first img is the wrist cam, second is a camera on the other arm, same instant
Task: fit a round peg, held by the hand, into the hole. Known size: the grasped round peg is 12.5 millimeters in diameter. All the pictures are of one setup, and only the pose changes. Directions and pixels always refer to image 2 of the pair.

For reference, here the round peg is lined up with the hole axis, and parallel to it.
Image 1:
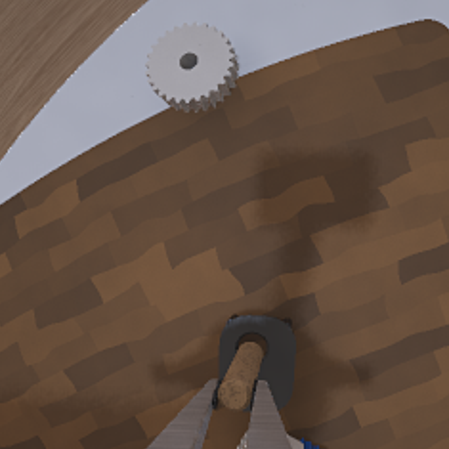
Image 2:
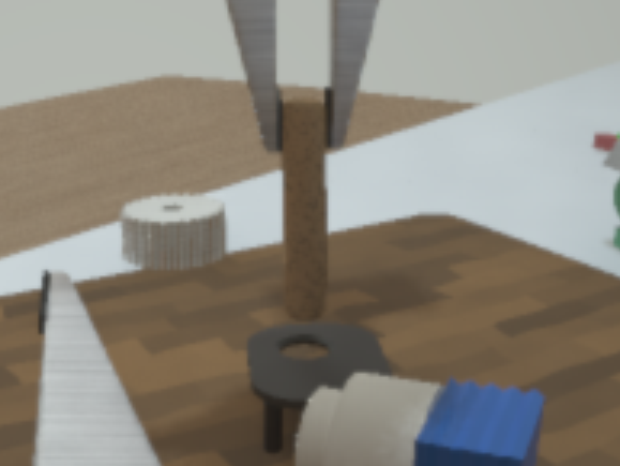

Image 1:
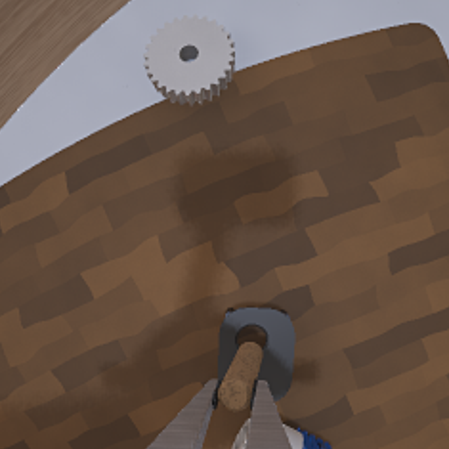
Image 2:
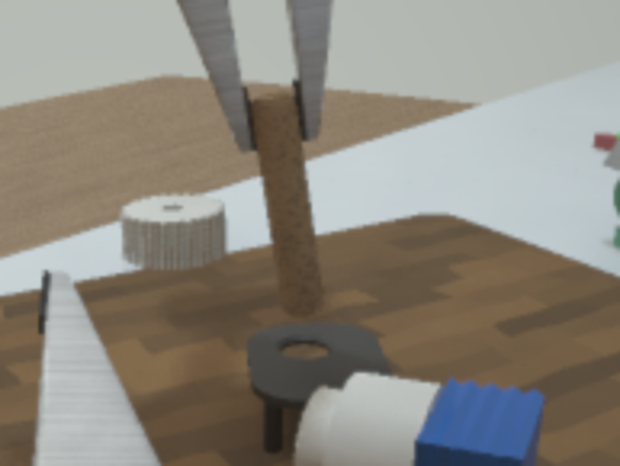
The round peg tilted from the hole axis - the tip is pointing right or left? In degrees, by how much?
7° right
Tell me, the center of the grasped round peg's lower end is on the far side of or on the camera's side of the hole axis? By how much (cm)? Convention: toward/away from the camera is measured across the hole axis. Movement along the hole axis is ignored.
0.37 cm to the camera's side
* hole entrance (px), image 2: (304,346)

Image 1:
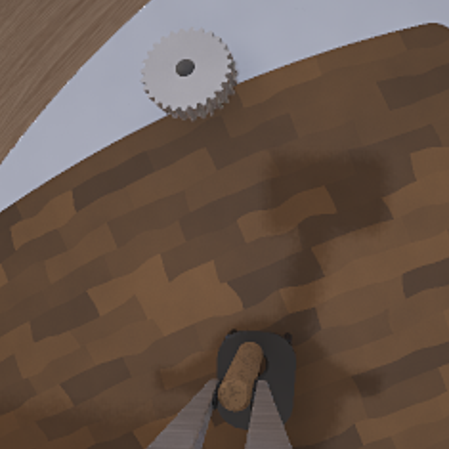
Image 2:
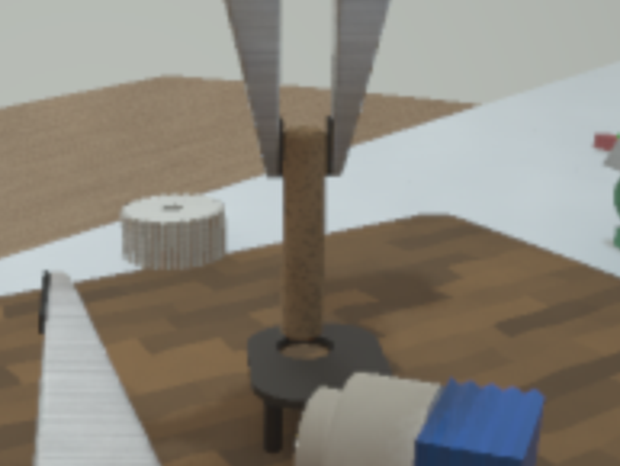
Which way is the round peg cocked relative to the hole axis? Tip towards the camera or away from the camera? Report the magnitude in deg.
0°
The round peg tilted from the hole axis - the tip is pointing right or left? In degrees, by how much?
1° left
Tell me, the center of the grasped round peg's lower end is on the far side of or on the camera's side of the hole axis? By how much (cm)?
0.60 cm to the far side
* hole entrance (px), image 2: (304,346)

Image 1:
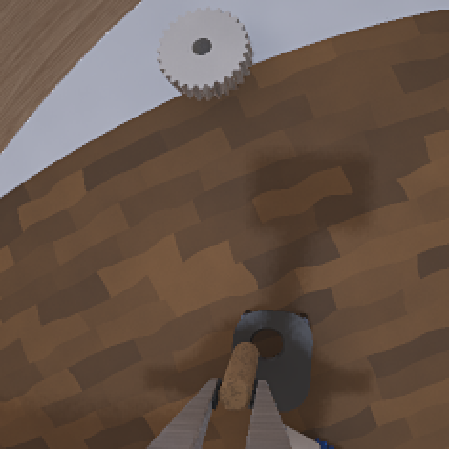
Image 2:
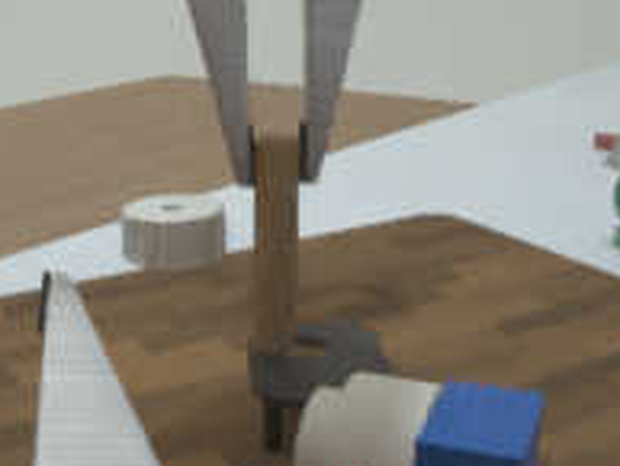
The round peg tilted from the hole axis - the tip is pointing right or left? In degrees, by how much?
2° left
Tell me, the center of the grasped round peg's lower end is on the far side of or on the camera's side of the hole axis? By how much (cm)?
0.57 cm to the camera's side
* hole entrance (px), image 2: (304,346)

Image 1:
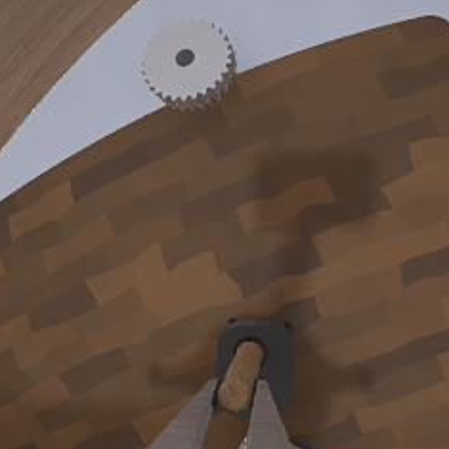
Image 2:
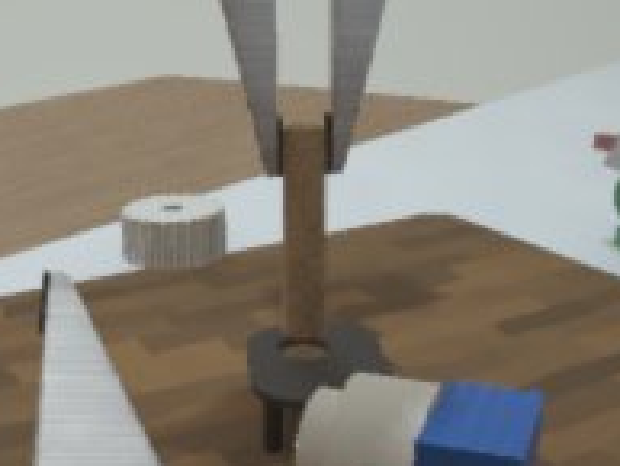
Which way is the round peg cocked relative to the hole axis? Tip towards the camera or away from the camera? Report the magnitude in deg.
0°
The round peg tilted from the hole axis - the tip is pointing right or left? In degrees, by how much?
0°
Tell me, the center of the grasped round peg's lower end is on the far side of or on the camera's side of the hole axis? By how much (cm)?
0.09 cm to the far side
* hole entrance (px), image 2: (304,346)

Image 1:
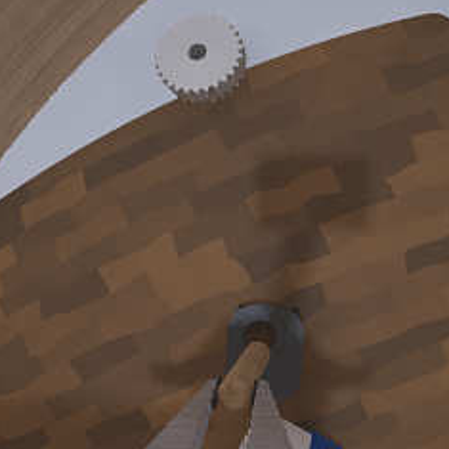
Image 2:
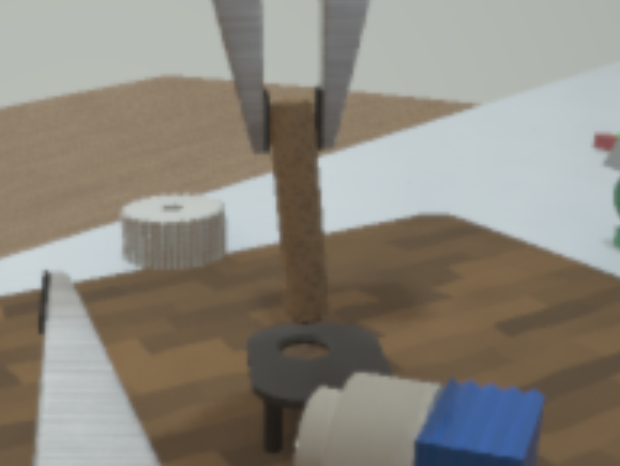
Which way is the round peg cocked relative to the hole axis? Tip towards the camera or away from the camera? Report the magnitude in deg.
1° away
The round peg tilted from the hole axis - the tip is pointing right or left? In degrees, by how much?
4° right
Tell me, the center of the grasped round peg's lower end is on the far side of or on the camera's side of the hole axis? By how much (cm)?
0.52 cm to the camera's side
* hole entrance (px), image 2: (304,346)
